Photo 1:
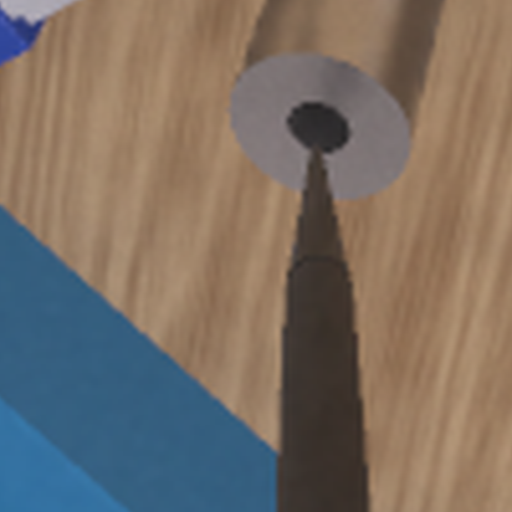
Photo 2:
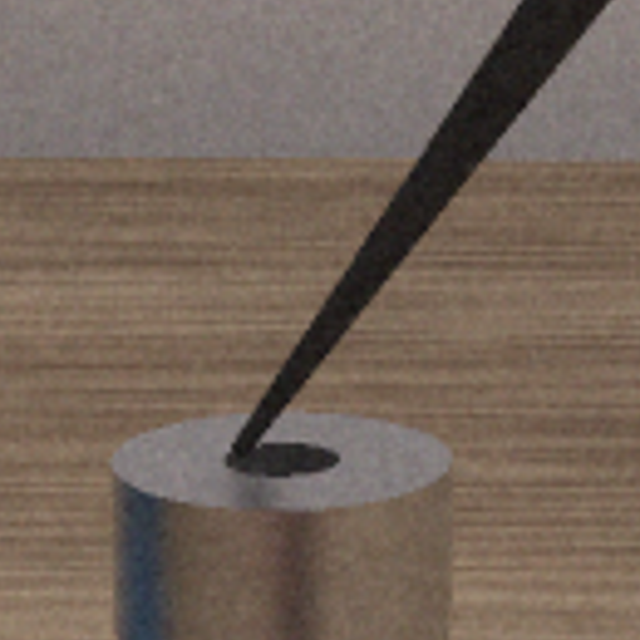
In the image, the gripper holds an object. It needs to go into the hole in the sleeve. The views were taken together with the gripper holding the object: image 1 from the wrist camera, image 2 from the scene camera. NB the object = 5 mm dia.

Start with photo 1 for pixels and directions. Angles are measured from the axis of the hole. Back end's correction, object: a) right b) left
b
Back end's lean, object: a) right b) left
a
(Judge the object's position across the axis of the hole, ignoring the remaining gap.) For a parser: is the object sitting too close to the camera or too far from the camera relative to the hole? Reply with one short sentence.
It is too far from the camera.
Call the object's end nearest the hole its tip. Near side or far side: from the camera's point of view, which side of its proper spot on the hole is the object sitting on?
Far side
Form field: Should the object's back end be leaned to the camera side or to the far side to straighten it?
The back end should be leaned 35° to the far side.
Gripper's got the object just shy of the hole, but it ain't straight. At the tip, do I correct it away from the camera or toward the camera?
Toward
